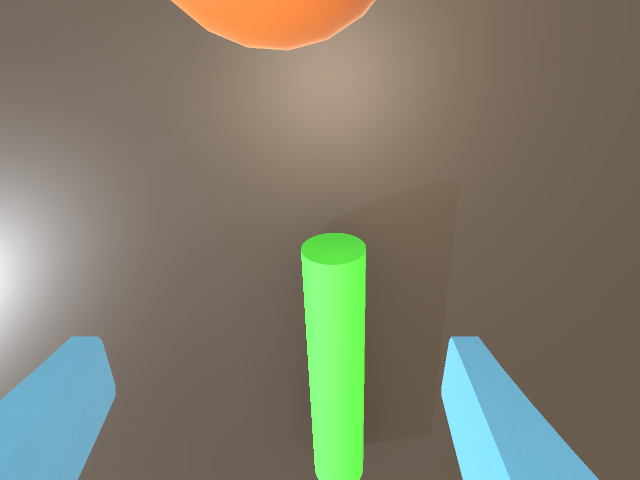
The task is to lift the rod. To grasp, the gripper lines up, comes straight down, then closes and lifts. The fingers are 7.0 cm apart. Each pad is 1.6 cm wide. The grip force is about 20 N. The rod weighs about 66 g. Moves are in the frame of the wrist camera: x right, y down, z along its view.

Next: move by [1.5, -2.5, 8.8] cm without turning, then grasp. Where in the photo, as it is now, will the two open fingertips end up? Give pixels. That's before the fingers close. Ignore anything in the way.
[247, 241] and [424, 241]

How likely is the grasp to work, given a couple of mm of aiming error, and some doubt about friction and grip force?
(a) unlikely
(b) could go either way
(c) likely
c
